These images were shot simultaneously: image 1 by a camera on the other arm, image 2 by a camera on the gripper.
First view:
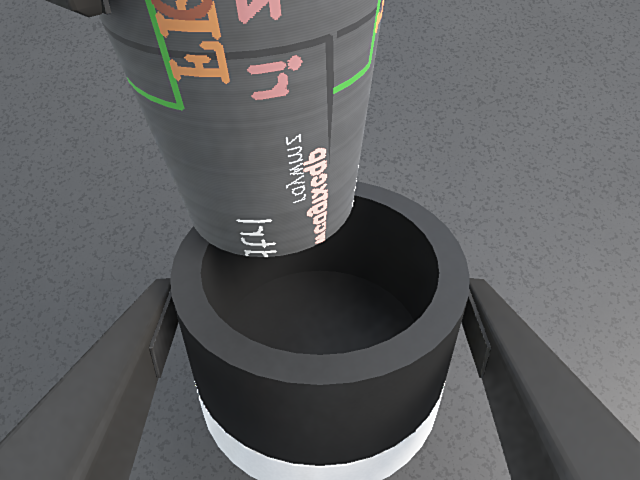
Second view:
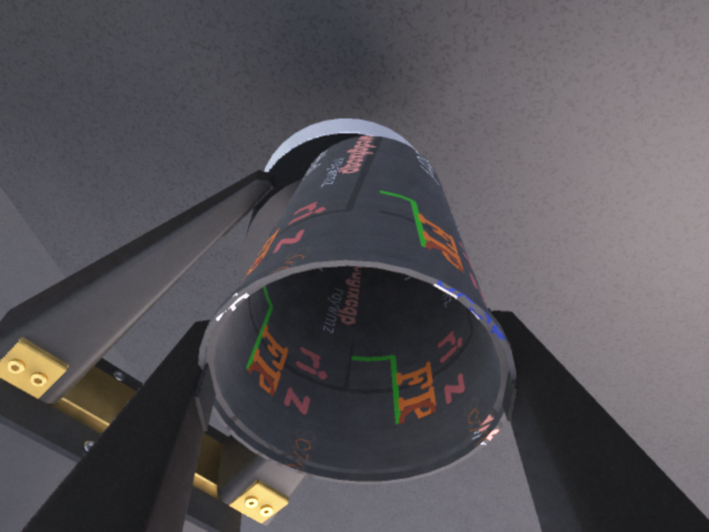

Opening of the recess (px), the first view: (320, 258)
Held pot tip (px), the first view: (271, 197)
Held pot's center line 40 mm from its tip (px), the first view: (251, 50)
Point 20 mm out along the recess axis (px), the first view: (320, 187)
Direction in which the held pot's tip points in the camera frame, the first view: [0.04, 0.70, 0.71]
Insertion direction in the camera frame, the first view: [0.00, 0.76, 0.65]
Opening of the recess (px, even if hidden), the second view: (347, 266)
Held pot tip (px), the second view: (371, 203)
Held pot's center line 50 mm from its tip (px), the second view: (362, 309)
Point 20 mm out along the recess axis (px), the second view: (348, 303)
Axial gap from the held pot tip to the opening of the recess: 2.2 mm
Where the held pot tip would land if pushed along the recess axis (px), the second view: (371, 200)
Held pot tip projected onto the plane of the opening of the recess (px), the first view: (272, 203)
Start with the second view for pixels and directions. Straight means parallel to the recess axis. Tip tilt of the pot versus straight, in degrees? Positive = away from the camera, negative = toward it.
-1.6°
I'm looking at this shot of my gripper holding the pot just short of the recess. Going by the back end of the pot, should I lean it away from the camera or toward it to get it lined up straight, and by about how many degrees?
Toward the camera, 1.6°
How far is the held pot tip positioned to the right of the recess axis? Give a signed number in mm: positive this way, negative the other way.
8.5
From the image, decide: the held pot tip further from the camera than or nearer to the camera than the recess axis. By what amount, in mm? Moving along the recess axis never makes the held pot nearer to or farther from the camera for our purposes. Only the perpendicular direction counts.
Nearer, 23.7 mm
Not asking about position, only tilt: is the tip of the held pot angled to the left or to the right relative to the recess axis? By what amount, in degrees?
Right, 5.1°
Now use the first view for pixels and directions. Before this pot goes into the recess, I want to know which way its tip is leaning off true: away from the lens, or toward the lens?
Away from the lens
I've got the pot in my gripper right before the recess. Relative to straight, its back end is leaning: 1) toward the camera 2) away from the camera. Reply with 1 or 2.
1
